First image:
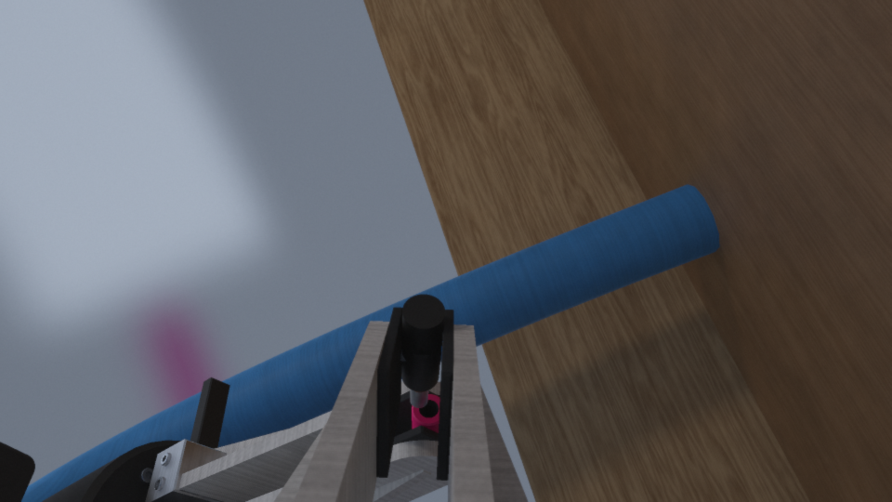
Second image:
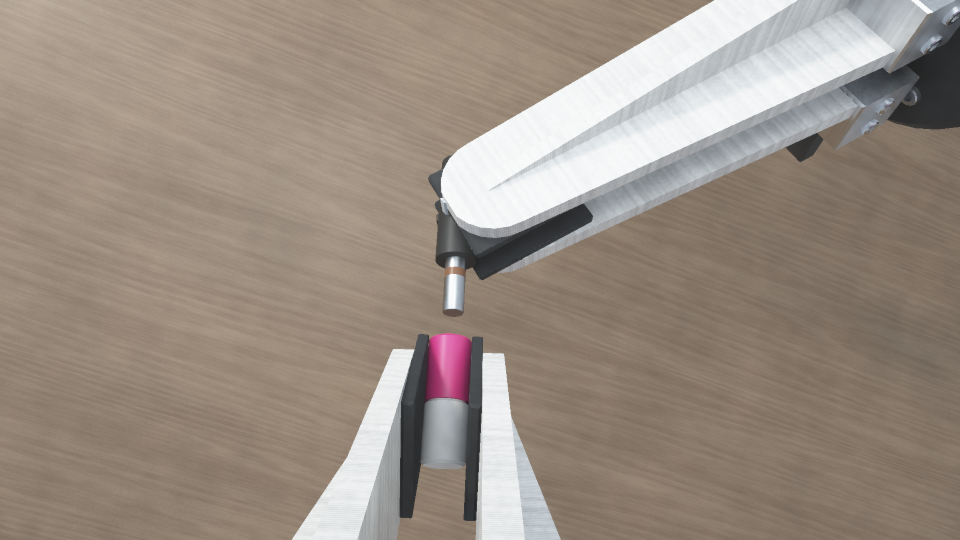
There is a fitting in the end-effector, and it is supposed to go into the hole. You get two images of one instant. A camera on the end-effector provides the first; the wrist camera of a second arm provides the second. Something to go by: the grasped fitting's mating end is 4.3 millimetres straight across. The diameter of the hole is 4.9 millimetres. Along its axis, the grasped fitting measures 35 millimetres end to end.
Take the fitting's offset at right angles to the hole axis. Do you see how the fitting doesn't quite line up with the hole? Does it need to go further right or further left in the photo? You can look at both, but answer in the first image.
It needs to go further right.

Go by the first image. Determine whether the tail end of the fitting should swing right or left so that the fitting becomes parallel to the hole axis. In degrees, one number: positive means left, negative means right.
2

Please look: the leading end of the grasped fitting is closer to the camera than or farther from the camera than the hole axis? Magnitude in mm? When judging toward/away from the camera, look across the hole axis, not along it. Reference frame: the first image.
0 mm

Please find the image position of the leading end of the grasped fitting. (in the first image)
x=418, y=400

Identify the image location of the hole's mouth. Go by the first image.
x=428, y=408

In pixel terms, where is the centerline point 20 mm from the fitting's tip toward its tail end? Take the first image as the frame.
x=421, y=353

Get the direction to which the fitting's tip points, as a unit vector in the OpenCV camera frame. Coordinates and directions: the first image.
[-0.06, 0.67, 0.74]

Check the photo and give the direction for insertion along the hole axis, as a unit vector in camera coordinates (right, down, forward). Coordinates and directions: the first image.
[-0.03, 0.66, 0.75]

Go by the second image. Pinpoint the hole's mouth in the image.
x=450, y=340

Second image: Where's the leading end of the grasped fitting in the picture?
x=452, y=312

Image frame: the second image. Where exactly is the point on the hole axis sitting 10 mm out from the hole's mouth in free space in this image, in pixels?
x=453, y=293

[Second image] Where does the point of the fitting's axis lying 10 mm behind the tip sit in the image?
x=455, y=267

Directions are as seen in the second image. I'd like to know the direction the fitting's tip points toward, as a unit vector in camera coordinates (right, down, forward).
[-0.03, 0.89, -0.45]

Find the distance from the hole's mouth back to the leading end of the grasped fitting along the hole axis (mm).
5

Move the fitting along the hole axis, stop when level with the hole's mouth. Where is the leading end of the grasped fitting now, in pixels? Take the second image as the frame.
x=451, y=336

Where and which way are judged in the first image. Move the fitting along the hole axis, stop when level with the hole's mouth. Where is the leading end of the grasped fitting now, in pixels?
x=419, y=409
